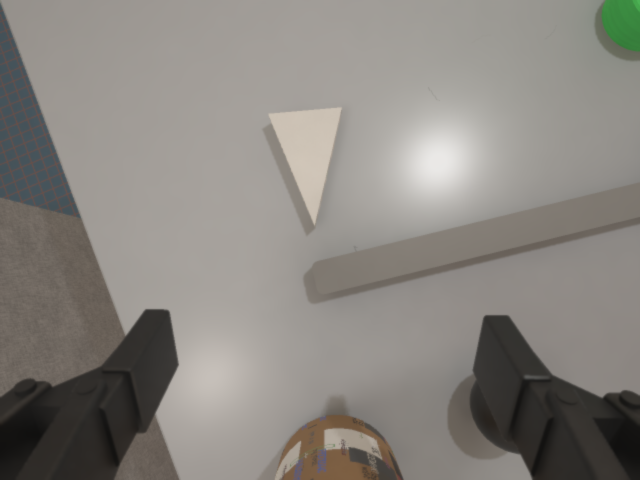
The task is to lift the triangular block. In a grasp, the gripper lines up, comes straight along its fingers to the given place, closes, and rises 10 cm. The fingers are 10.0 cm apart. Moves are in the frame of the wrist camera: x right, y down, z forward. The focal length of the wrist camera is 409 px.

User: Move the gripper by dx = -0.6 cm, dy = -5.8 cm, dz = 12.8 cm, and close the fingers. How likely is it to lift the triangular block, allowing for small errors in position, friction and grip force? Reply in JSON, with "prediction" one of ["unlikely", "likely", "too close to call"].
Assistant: {"prediction": "likely"}
